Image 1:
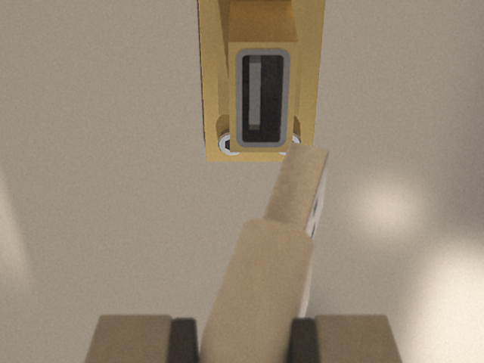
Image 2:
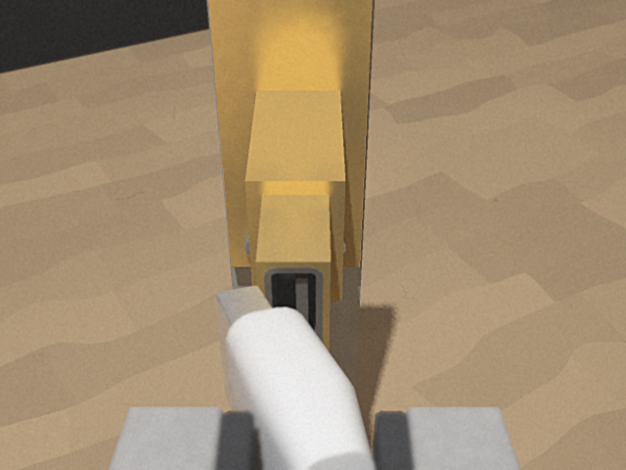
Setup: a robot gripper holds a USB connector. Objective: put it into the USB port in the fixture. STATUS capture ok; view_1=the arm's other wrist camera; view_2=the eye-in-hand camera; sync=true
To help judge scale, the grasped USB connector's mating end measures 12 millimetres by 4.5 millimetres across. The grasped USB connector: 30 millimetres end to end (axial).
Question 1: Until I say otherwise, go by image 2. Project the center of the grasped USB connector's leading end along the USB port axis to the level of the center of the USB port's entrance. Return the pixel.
[247, 282]
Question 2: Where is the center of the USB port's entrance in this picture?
[294, 314]
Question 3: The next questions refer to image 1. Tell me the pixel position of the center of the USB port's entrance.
[262, 100]
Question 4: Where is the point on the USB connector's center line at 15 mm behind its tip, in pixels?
[271, 287]
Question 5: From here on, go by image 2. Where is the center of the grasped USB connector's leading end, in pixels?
[240, 341]
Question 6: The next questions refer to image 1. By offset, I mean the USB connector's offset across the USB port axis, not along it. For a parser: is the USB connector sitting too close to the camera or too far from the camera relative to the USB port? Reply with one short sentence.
It is too far from the camera.
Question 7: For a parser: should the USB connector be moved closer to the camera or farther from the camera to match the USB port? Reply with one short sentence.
It should be moved closer to the camera.
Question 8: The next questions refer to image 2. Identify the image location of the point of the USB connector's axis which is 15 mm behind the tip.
[280, 418]
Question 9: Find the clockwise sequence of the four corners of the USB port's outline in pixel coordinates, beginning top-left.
[270, 273], [316, 273], [316, 351], [274, 351]
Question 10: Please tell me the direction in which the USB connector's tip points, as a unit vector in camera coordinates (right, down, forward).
[-0.31, -0.32, 0.90]
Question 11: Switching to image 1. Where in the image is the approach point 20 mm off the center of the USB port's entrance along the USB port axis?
[267, 202]
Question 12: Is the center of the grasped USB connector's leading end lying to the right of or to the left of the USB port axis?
Right
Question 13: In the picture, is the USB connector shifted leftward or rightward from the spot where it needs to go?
It's shifted rightward.
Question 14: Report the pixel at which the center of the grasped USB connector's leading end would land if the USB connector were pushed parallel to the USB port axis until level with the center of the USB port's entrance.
[301, 133]
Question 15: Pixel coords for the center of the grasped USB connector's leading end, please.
[307, 175]
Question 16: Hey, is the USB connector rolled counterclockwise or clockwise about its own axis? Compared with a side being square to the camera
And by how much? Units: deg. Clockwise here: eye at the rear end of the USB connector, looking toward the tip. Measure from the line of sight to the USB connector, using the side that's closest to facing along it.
8 degrees counterclockwise
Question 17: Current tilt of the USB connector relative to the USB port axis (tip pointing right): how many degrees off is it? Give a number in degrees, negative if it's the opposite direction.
20
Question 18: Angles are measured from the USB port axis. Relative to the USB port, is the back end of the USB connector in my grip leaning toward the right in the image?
No
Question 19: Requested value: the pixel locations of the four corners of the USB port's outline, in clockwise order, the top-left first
[241, 54], [284, 54], [280, 142], [241, 142]
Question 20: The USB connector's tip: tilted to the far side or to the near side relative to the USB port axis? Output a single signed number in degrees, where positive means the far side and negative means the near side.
-16
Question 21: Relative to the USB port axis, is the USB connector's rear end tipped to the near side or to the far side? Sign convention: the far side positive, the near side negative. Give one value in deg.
16
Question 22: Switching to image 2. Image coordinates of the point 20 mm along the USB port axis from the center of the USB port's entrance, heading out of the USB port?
[290, 458]
